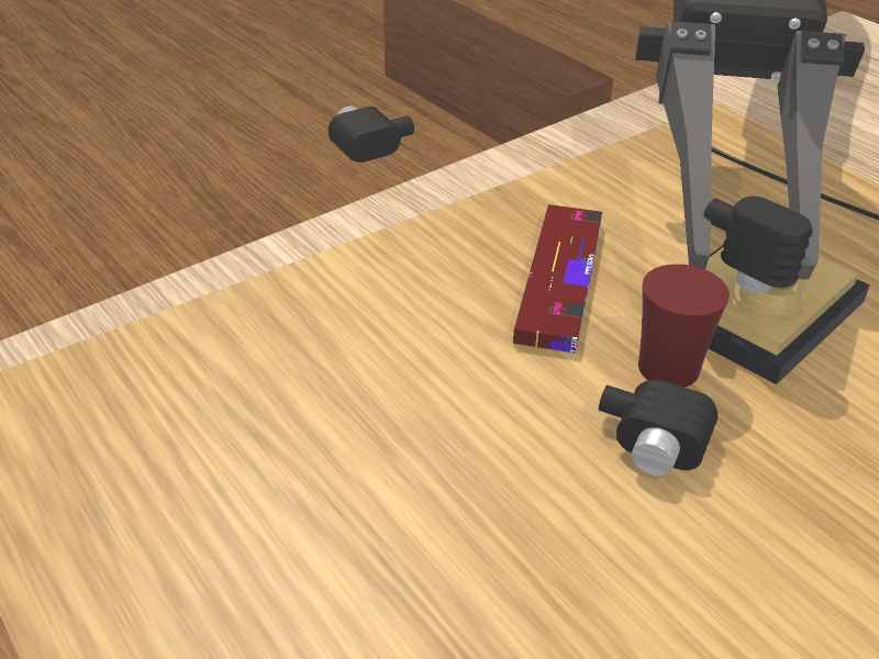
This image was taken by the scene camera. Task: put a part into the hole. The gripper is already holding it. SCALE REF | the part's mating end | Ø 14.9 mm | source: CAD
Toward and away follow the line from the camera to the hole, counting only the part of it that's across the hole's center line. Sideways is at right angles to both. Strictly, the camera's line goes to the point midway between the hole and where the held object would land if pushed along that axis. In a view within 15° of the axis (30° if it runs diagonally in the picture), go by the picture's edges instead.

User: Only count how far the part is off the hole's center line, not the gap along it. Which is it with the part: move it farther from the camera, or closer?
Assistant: Move it farther from the camera, 6.8 mm.

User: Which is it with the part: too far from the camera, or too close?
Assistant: Too close to the camera, 6.8 mm.

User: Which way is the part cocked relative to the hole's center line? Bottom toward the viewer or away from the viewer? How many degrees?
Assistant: 3 degrees away

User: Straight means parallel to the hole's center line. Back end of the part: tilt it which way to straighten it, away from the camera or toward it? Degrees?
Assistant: Away from the camera, 3°
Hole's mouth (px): (774, 278)
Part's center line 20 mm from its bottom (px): (765, 241)
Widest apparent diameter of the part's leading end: 37 px
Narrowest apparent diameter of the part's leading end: 21 px
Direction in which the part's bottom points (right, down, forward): [-0.01, 0.75, 0.67]
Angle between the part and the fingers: 73 degrees
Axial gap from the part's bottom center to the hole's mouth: 0.0005 m
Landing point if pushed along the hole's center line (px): (754, 283)
